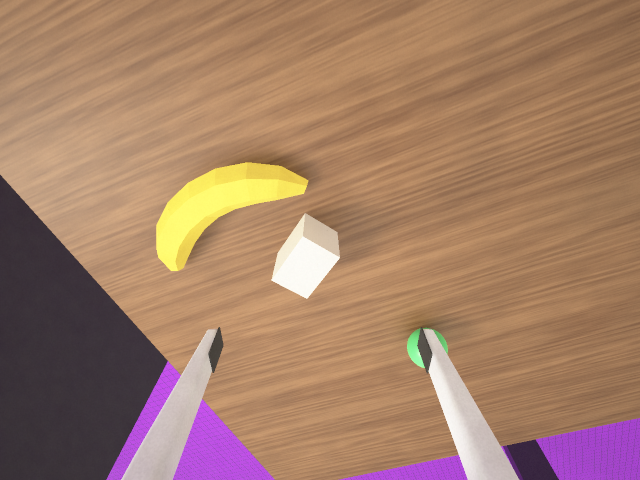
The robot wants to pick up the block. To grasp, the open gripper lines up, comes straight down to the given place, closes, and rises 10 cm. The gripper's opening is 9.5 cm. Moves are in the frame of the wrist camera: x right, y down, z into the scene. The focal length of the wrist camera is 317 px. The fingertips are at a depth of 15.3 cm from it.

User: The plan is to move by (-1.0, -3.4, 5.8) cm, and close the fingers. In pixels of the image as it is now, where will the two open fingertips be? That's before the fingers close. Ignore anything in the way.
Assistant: (234, 258) and (377, 259)

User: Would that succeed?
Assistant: Yes

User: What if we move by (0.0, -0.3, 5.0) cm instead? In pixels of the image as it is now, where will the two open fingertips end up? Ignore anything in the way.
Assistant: (246, 307) and (394, 307)

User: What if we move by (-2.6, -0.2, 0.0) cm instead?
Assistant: (168, 332) and (365, 332)

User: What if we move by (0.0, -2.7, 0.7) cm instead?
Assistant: (226, 278) and (414, 278)

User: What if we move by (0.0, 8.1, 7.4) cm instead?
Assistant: (253, 418) and (386, 418)
